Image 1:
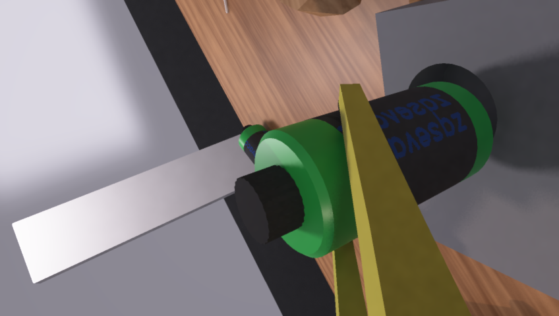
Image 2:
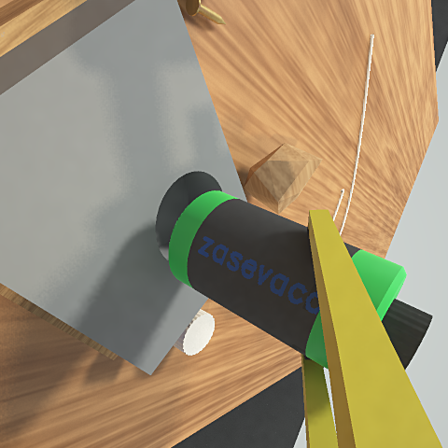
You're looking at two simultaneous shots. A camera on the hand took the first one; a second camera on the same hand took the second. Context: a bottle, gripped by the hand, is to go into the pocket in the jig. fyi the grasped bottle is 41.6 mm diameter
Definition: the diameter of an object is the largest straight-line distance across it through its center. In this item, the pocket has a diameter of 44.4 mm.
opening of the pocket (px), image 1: (446, 113)
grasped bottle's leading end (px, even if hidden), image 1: (443, 131)
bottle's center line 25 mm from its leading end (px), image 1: (402, 148)
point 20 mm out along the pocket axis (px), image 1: (415, 128)
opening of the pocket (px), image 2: (193, 220)
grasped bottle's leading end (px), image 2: (201, 237)
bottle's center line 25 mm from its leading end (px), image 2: (248, 260)
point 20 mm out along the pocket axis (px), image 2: (227, 232)
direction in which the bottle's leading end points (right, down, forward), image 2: [-0.81, -0.43, 0.41]
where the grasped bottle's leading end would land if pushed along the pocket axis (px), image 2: (181, 228)
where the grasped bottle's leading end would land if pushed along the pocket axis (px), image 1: (462, 121)
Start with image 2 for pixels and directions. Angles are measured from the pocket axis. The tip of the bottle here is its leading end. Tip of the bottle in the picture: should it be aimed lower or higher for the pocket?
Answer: lower
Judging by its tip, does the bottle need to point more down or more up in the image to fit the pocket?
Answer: down
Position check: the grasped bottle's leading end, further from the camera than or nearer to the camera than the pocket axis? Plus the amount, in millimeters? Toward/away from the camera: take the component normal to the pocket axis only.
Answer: nearer, 6.1 mm
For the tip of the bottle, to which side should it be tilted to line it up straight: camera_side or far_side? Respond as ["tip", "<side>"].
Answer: ["tip", "far_side"]
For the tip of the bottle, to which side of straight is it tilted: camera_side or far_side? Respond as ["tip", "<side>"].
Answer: ["tip", "camera_side"]
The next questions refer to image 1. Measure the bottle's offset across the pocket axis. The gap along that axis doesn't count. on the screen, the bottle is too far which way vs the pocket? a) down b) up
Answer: a
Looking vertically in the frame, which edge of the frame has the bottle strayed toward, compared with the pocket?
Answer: The bottom edge
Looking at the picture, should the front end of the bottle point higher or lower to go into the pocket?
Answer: higher
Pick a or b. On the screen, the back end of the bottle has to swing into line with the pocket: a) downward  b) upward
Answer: a
